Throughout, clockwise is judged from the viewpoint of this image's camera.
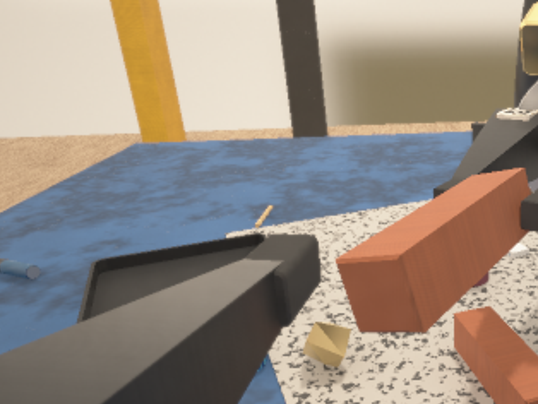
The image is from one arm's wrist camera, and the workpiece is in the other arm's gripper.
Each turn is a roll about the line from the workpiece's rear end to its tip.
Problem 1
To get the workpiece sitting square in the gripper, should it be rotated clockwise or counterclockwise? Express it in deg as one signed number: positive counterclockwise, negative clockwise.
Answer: -15
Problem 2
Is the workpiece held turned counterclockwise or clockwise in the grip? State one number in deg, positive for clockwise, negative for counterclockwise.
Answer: -15
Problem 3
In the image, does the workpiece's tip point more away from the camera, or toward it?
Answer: toward
